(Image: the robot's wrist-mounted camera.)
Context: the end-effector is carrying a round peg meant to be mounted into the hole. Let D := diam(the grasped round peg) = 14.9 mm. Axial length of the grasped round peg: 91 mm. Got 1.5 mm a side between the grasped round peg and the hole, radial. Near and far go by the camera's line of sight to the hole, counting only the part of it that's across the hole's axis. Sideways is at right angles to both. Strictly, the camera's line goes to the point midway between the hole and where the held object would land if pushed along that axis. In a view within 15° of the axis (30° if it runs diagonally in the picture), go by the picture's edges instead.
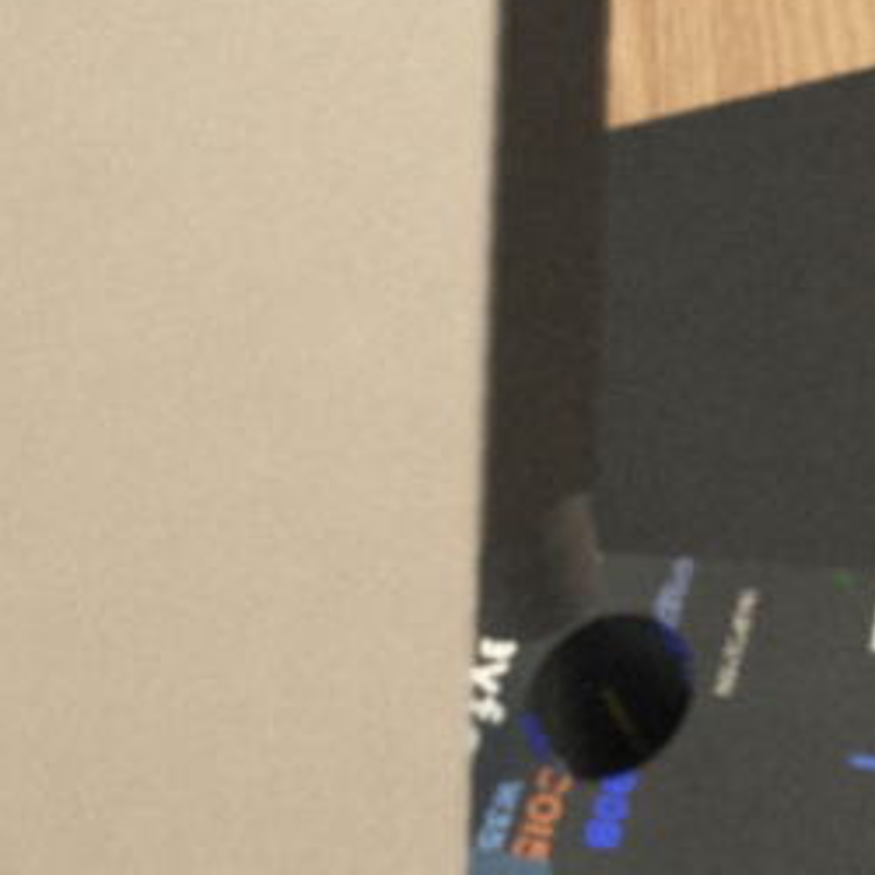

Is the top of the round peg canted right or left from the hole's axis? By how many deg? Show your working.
Bottom at (528, 597)
10 mm back along its center line: (508, 515)
If it were straight, that would be at (486, 529)
The difference has a component of 25.7 px right
At about 10.95 px/mm, that's 25.7 / 10.95 = 2.3 mm
Its top leans asin(2.3 / 10) = 13° that way, so its bottom points left
So: 13 degrees right
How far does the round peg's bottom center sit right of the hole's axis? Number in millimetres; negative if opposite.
-1.8
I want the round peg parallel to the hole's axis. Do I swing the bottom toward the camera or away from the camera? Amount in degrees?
1 degree away
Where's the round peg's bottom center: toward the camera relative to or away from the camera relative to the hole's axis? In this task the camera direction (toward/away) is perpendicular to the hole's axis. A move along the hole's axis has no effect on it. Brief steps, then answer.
Bottom at (528, 597), hole at (608, 692)
Gap along the axis ≈ 12.9 mm
Pushed straight in, it lands at (578, 679)
Its miss has a component of 28.3 px away from the camera
Scale that way ≈ 8.39 px/mm
Offset = 28.3 / 8.39 = 3.4 mm
So: Away
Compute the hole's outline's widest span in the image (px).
187
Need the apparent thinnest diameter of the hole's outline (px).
151
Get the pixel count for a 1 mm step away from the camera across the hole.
8.5
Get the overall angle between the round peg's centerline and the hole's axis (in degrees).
14
